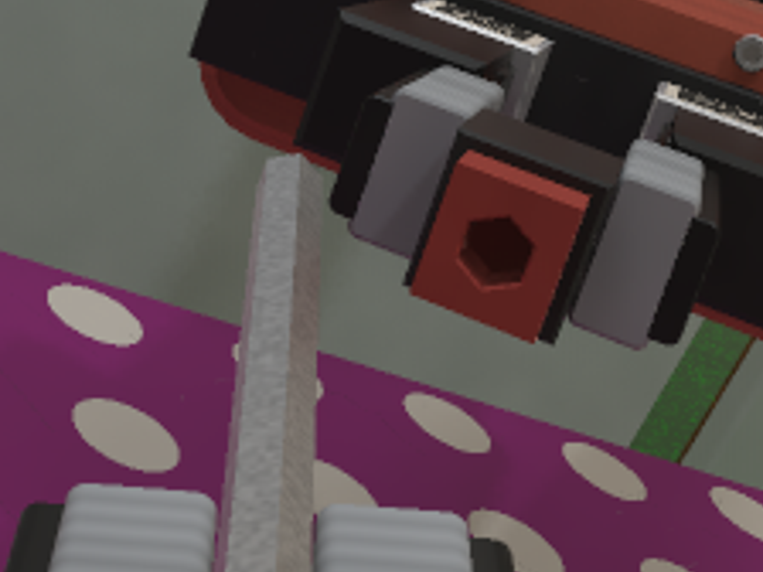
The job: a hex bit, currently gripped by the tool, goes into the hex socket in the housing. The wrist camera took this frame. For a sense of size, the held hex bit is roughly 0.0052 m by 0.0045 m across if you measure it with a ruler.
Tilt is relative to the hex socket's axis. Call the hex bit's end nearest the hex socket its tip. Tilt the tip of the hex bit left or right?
Right
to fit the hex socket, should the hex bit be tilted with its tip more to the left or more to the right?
right
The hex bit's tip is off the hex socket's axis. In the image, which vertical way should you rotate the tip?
Down
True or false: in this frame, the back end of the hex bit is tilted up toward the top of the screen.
False
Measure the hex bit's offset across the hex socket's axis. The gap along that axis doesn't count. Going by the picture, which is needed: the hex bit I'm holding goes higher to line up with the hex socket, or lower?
lower
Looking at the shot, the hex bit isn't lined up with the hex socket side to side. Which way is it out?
Left
